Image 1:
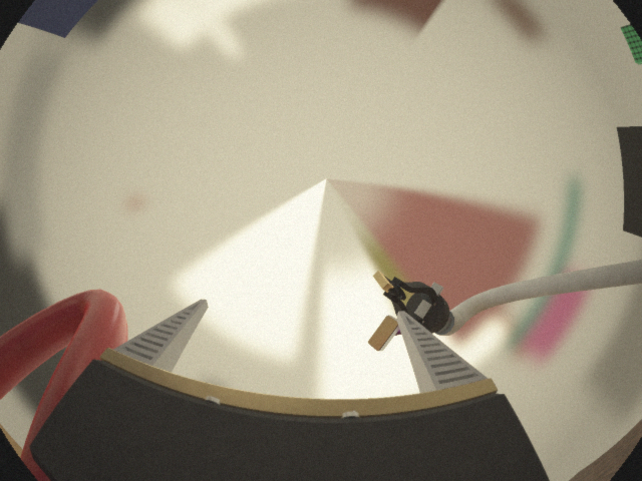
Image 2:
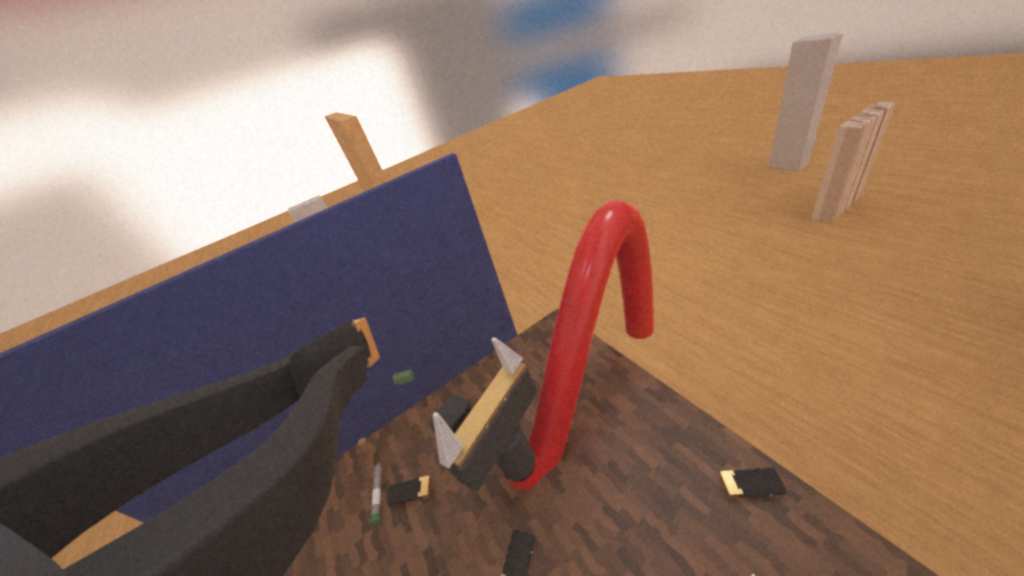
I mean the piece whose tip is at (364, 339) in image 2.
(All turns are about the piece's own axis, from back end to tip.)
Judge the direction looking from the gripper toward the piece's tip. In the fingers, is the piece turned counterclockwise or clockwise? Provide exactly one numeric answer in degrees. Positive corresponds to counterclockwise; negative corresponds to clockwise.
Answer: +16
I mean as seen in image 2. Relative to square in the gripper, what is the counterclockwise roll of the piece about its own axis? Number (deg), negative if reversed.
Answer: +16
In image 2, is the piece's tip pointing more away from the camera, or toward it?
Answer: Away
